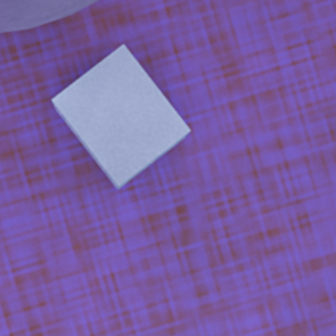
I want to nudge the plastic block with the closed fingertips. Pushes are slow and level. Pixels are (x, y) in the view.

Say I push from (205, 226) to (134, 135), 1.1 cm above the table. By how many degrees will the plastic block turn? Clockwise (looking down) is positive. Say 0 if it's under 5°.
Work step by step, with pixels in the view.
In the view, it goes mostly up.
The center of mass is at (120, 119).
The push's line passes through the center of mass.
Pushing up, through the center of mass, slides it with almost no turn.
Answer: 0
